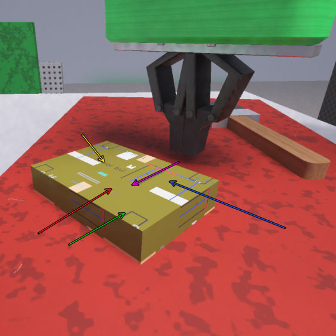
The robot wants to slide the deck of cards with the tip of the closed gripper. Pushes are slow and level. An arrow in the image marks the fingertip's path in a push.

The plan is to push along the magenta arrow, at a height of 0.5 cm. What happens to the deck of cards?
It slides along with almost no turn.
